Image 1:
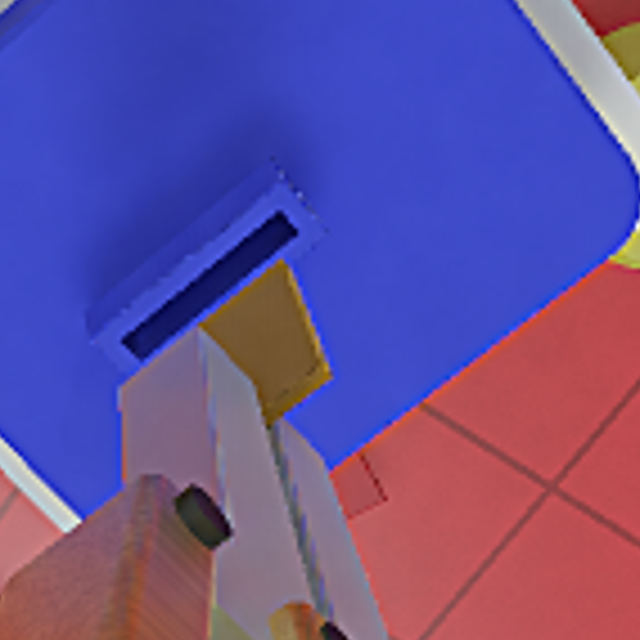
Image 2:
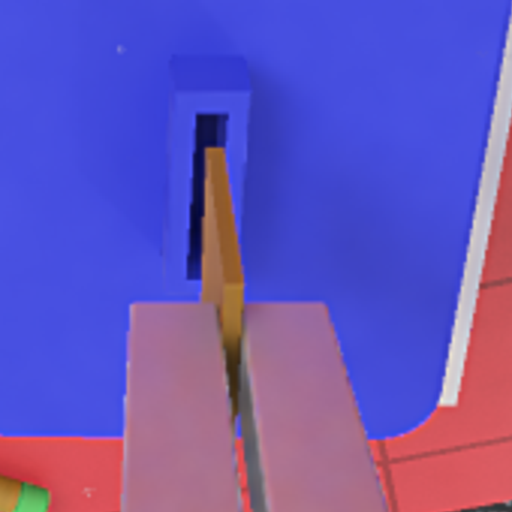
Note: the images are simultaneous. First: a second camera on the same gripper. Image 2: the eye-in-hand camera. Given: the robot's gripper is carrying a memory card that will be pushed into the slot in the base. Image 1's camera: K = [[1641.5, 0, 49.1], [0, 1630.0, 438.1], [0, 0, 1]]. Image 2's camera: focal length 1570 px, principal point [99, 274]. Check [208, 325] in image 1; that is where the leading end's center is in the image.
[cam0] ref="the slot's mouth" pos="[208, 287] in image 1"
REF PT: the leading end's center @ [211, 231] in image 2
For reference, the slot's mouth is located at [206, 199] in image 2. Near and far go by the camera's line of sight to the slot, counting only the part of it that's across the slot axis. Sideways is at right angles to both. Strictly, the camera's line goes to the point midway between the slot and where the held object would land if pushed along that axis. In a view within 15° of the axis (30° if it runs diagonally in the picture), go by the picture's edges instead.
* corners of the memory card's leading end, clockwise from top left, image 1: [127, 380], [281, 257], [292, 269], [138, 391]
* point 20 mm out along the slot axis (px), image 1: [231, 341]
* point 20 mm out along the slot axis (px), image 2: [216, 288]
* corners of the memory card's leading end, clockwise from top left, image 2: [206, 146], [224, 146], [216, 312], [200, 312]
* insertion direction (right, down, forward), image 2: [-0.01, -0.58, 0.82]
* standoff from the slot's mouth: 10.7 mm
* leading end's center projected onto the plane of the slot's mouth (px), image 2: [206, 186]
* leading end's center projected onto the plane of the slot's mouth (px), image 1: [197, 298]
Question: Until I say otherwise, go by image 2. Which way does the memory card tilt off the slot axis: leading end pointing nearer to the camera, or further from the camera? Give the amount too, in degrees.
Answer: further, 4°
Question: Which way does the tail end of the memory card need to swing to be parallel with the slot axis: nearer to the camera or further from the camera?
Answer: further
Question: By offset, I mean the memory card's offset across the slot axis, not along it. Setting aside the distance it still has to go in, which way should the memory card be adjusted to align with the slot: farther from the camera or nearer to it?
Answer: Farther
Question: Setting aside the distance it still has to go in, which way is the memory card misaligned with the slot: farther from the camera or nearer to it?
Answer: Nearer
